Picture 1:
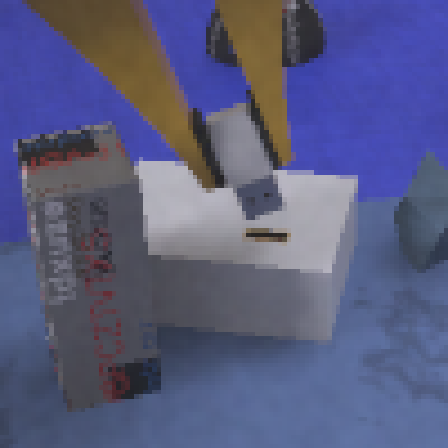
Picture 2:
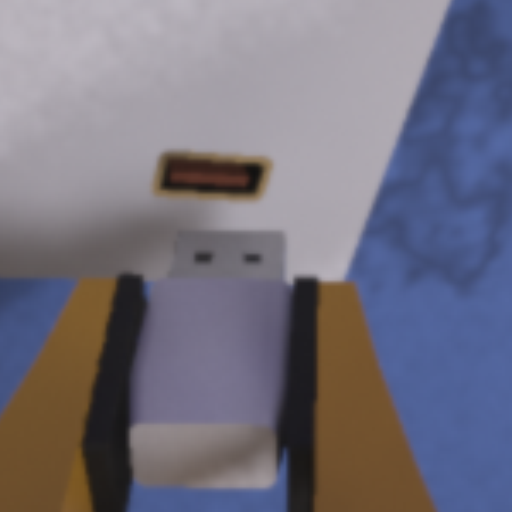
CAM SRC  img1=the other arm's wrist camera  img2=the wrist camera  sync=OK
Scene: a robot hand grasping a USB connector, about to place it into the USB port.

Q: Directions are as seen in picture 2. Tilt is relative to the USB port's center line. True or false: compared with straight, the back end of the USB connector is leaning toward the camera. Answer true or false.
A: true
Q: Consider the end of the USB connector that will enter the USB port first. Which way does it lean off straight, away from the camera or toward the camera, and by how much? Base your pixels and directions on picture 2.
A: Away from the camera, 11°
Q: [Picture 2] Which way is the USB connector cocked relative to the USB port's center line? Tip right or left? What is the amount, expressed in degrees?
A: right, 16°
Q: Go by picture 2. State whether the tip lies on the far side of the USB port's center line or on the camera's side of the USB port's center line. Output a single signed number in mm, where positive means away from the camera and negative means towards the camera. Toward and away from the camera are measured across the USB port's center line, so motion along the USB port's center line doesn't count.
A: +2.4
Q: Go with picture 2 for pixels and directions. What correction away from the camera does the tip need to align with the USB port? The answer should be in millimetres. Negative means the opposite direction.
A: -2.4
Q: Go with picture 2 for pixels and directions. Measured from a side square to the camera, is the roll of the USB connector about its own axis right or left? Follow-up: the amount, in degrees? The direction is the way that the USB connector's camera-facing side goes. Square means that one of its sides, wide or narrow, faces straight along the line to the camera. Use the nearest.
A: left, 8°
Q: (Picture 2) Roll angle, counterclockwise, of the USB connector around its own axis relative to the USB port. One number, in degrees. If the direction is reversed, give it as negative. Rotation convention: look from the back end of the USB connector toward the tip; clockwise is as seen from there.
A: +16
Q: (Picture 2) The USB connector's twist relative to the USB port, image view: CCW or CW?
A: CCW
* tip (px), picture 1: (265, 211)
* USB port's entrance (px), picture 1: (266, 235)
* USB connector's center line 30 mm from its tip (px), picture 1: (230, 122)
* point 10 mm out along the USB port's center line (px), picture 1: (265, 207)
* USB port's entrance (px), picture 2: (212, 176)
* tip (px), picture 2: (232, 245)
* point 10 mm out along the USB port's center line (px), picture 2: (233, 228)
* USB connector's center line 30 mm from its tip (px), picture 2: (207, 431)
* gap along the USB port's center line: 10.1 mm
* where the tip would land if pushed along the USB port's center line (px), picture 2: (212, 193)
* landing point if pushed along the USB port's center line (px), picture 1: (266, 240)
